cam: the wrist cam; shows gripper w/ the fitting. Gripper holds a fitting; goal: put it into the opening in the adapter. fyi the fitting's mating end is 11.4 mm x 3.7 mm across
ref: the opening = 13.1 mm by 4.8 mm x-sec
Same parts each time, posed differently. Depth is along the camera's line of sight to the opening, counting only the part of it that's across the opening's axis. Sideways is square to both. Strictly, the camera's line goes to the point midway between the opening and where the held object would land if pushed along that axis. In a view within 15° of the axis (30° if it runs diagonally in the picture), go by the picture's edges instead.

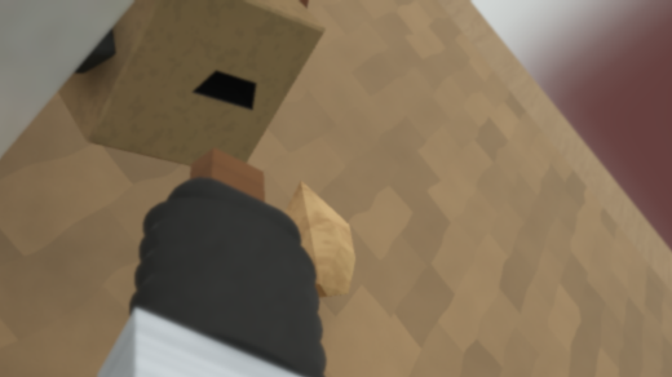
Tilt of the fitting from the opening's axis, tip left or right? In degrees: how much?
Right, 15°

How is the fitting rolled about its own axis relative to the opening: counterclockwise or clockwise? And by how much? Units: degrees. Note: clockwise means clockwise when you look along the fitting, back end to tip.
Counterclockwise, 1°

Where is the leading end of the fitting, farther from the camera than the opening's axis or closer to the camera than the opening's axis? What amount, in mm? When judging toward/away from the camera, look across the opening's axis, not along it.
Closer, 12.9 mm

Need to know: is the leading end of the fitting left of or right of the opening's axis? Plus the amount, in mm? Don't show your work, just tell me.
Left, 7.0 mm

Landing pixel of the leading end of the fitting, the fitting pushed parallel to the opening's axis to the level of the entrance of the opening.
[159, 66]

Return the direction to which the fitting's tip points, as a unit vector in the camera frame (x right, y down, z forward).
[-0.01, -0.59, 0.81]

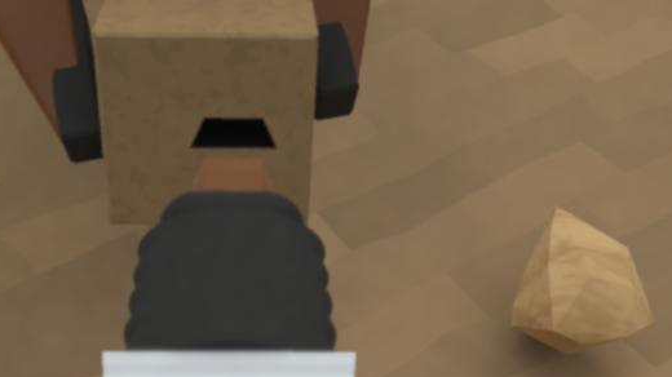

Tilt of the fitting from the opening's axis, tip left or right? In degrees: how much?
0°

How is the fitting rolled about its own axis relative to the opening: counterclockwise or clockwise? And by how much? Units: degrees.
0°

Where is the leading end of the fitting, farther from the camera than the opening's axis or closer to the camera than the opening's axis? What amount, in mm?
0.0 mm

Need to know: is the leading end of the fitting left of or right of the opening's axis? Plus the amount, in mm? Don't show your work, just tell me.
0.0 mm

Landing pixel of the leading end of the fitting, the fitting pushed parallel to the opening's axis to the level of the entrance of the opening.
[233, 133]

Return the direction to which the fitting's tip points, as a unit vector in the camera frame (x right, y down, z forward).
[-0.01, -0.59, 0.81]

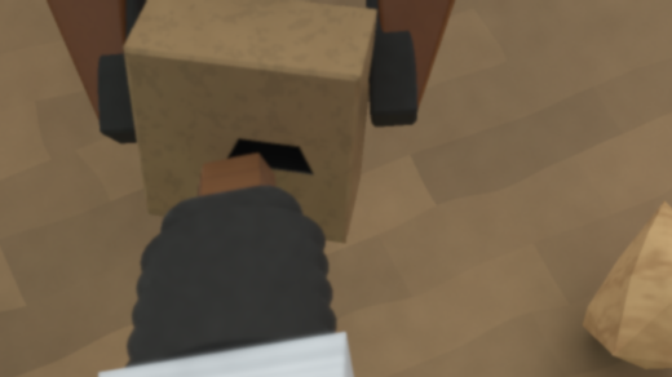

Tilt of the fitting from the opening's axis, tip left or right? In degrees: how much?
Left, 9°

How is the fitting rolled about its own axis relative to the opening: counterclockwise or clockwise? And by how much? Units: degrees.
Counterclockwise, 12°

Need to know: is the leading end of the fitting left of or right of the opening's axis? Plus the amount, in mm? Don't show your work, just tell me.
Left, 4.2 mm

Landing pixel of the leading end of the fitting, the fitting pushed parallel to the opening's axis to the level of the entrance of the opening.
[240, 149]

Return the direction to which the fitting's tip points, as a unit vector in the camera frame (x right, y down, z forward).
[-0.01, -0.59, 0.81]

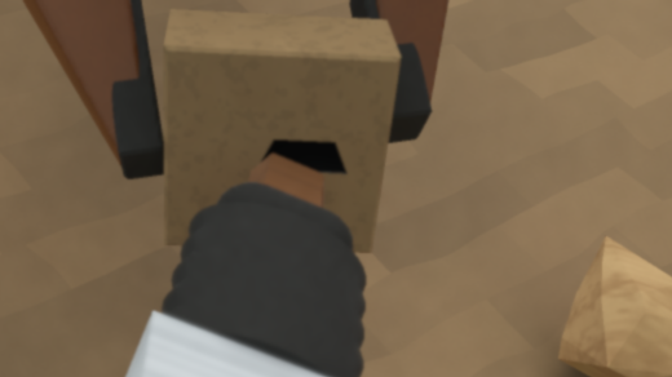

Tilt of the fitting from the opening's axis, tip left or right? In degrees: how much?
Right, 7°

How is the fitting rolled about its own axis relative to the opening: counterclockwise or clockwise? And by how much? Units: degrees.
Clockwise, 18°

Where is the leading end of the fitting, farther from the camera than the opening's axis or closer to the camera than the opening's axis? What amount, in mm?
Farther, 0.5 mm

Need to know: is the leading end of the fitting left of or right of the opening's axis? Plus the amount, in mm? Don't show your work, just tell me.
Left, 1.7 mm

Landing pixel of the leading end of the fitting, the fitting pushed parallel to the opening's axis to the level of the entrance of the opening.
[291, 160]

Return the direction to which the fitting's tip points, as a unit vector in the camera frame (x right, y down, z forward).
[0.11, -0.58, 0.81]

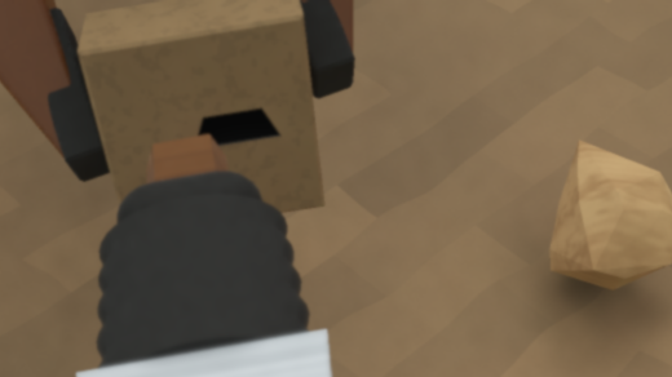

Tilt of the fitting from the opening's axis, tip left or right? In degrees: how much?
Left, 3°

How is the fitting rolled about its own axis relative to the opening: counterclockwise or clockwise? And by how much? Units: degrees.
Clockwise, 1°

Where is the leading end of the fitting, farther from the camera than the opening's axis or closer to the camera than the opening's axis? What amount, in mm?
Closer, 2.2 mm

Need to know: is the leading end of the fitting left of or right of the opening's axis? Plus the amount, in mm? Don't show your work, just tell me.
Left, 7.6 mm

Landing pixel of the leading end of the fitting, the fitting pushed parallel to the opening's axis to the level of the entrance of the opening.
[183, 116]

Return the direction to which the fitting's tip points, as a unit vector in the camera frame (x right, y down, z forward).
[-0.11, -0.63, 0.77]

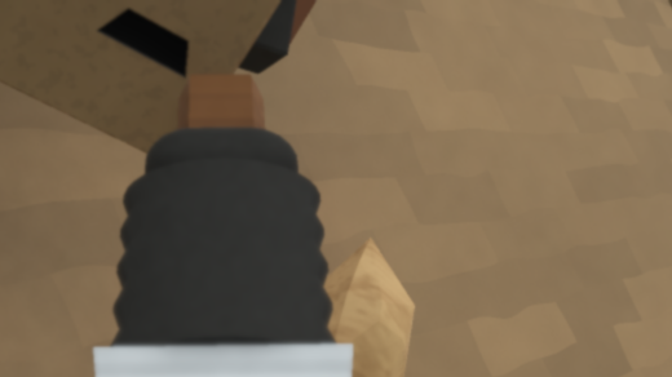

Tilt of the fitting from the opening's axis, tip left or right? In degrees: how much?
Left, 1°

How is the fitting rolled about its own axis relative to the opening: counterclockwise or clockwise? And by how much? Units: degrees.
Counterclockwise, 31°

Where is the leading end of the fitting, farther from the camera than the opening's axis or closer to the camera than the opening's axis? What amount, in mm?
Farther, 3.0 mm

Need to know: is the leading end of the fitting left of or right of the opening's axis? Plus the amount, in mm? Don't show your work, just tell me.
Right, 9.7 mm

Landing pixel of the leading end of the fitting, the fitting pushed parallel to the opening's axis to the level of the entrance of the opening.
[221, 67]

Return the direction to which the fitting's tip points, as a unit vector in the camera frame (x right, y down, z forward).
[-0.03, -0.76, 0.65]

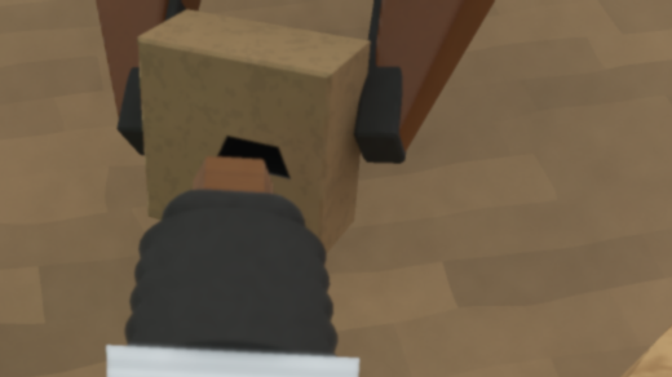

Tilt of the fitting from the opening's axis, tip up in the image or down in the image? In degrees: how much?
Up, 20°

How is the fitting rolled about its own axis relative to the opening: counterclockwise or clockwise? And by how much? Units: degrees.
Clockwise, 4°

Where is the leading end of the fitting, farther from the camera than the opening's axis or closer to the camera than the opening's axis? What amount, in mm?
Closer, 5.2 mm

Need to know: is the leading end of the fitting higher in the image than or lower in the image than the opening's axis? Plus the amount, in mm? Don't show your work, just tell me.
Higher, 0.3 mm

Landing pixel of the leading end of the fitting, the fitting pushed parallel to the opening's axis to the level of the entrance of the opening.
[272, 135]

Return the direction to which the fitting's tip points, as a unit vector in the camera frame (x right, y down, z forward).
[-0.01, -0.59, 0.81]

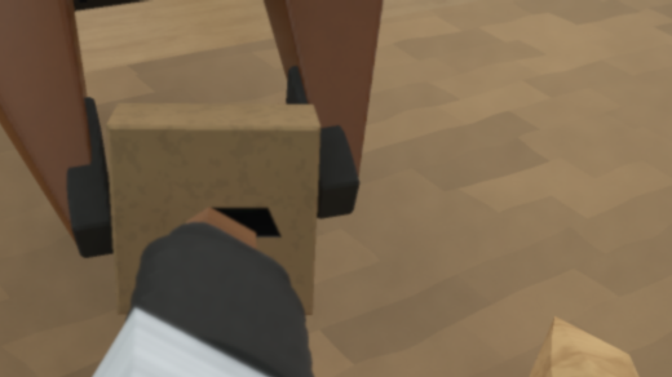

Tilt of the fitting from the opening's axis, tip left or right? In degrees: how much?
0°

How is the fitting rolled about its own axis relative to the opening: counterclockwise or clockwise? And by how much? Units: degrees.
Clockwise, 31°

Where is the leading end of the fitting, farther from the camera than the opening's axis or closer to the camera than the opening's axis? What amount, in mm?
Closer, 2.2 mm

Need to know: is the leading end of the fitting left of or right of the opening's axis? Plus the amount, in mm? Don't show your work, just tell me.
Left, 2.1 mm

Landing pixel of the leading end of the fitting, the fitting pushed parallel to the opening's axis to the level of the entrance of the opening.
[226, 209]

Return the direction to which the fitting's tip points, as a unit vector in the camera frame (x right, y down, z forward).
[-0.02, -0.45, 0.89]
